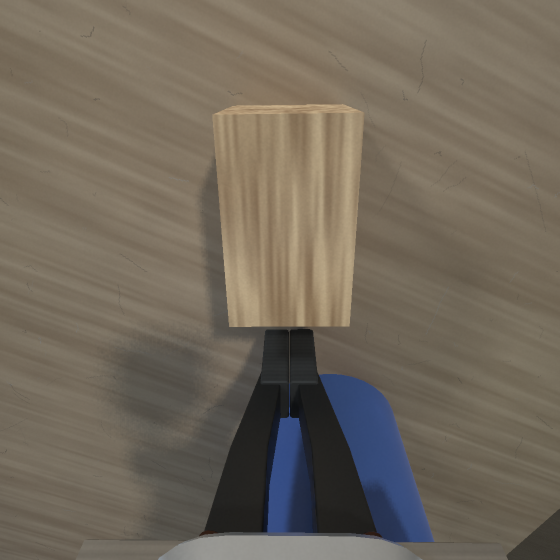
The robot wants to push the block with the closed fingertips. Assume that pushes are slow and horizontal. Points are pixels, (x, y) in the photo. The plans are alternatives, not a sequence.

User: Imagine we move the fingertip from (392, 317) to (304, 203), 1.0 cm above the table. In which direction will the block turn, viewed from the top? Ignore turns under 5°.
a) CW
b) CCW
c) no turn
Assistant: a

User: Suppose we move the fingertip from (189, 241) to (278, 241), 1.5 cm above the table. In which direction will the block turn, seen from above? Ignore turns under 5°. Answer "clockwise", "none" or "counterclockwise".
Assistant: counterclockwise

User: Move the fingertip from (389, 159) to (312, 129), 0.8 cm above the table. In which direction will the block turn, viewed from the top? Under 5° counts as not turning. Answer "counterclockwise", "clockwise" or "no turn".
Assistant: counterclockwise

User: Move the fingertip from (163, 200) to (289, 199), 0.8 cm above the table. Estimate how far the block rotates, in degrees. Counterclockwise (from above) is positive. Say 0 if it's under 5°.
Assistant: 0

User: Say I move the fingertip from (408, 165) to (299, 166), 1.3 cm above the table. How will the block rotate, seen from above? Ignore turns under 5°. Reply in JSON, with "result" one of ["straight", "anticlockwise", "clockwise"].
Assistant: {"result": "anticlockwise"}

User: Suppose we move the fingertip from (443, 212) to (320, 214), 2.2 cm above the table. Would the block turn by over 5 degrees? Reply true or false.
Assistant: false

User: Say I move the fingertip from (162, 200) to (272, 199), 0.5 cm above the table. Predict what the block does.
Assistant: It slides along with almost no turn.

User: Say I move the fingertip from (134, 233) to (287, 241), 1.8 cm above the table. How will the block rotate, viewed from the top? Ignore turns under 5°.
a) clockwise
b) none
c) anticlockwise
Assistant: c
